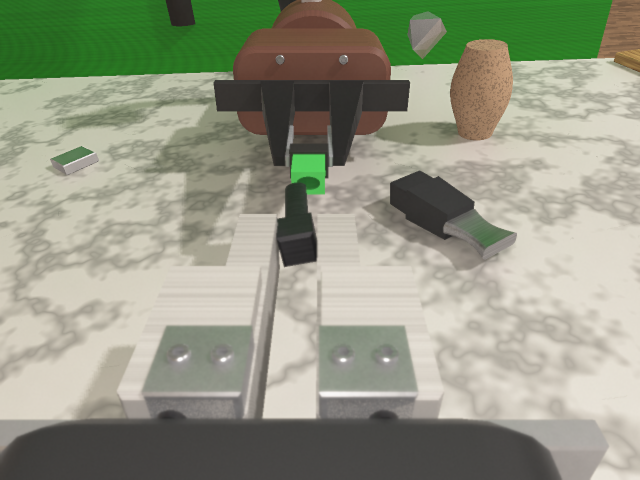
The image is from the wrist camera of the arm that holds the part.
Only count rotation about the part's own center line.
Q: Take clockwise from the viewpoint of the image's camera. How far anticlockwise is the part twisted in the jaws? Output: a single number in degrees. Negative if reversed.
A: +9.9
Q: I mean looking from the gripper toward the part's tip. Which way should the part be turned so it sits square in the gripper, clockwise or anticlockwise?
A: clockwise
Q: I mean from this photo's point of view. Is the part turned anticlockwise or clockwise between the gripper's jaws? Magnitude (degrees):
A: anticlockwise, 9.9°
